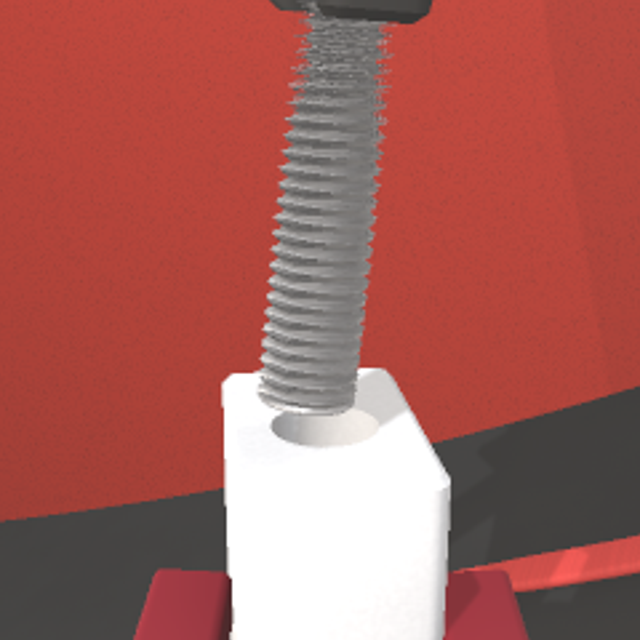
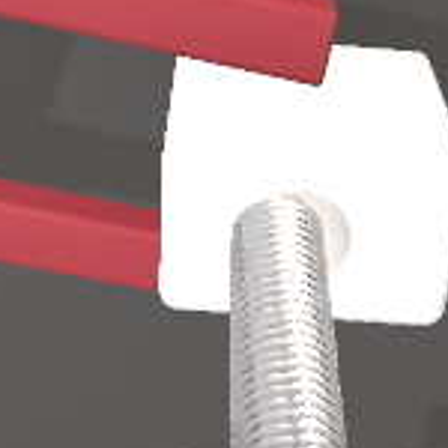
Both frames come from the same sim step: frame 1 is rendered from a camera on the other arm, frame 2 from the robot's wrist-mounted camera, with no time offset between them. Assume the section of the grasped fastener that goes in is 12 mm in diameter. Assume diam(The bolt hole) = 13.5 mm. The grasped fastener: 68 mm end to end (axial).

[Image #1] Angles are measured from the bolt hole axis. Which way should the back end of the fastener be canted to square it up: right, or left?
It should be canted left.

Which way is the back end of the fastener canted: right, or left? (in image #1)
It's canted right.

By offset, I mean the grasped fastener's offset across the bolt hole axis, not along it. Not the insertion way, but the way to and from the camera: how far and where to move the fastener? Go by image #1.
4 mm farther from the camera

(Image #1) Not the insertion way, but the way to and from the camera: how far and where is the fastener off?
4 mm too close to the camera

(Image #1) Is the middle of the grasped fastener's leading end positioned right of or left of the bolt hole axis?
left

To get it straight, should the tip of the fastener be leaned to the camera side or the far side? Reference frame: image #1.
Lean it 2° to the far side.

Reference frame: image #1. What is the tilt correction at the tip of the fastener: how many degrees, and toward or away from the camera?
2° away from the camera
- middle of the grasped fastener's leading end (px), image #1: [305, 400]
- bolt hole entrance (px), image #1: [324, 425]
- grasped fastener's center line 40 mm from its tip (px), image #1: [341, 68]
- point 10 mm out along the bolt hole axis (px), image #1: [325, 351]
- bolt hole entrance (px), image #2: [300, 239]
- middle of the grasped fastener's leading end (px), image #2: [276, 235]
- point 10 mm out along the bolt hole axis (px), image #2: [303, 276]
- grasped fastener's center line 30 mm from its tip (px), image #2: [285, 388]
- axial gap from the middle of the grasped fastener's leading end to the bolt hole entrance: 5 mm
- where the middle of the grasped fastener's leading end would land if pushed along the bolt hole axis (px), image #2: [275, 218]
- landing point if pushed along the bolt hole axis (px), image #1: [305, 437]
